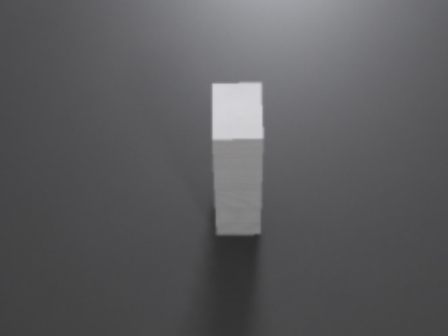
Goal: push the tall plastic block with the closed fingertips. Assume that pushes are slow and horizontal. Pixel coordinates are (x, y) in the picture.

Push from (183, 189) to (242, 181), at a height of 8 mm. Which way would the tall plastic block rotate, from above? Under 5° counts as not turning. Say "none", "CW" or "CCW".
CW
